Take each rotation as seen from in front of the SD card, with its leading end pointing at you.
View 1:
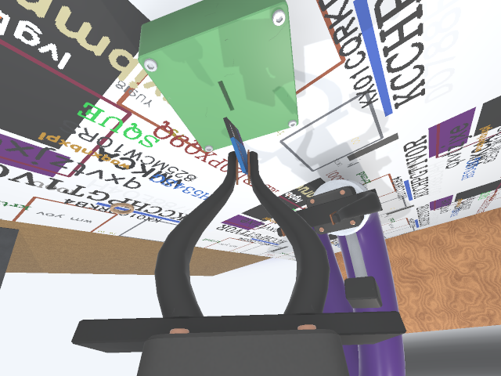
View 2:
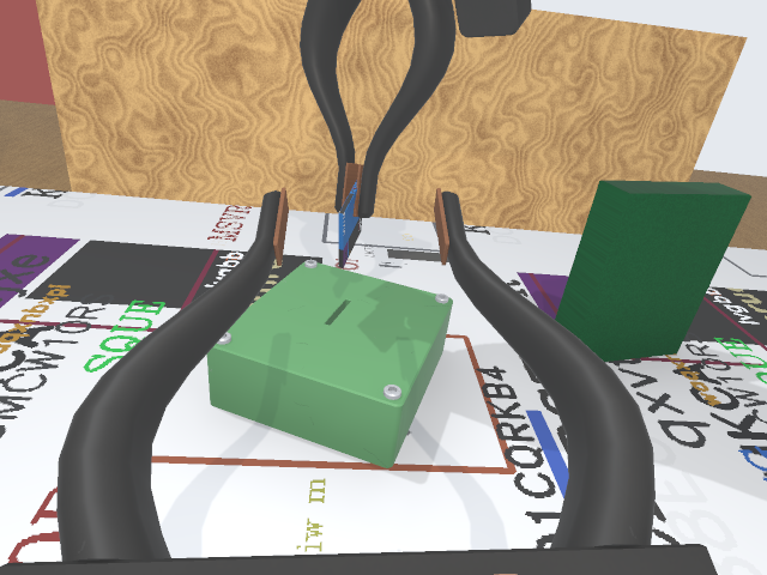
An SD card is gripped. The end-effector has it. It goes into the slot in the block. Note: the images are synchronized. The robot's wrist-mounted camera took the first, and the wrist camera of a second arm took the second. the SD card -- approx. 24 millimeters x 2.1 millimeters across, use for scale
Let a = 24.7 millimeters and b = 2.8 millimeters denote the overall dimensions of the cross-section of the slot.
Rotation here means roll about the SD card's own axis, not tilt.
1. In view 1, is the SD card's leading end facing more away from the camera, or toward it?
away

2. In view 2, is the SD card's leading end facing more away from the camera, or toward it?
away

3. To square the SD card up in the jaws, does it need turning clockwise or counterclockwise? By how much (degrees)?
counterclockwise, 15°
